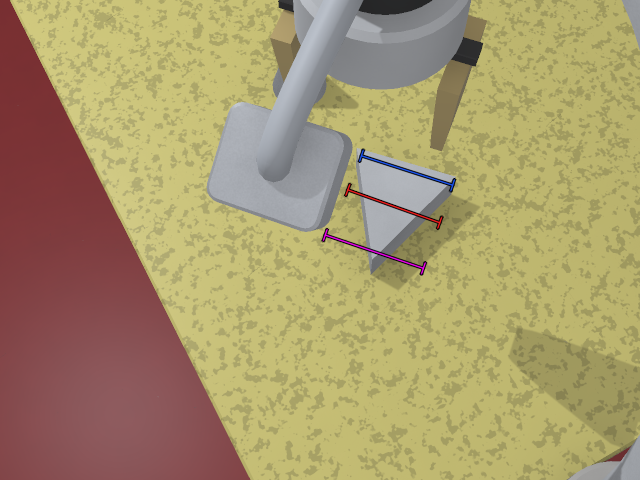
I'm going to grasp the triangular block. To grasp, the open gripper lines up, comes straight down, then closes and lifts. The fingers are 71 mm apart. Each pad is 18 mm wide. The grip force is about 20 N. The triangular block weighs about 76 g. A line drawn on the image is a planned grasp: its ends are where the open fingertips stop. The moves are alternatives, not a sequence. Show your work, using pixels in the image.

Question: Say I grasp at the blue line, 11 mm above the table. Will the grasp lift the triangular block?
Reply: Open fingertips: [361, 155] and [452, 185]
Way in: a finger hits the triangular block at [356, 148].
Answer: No

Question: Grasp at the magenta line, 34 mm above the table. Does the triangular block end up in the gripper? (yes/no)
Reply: Open fingertips: [325, 235] and [423, 268]
Way in: clear.
Between the pads: nothing. They close 6 mm short of it.
Answer: no
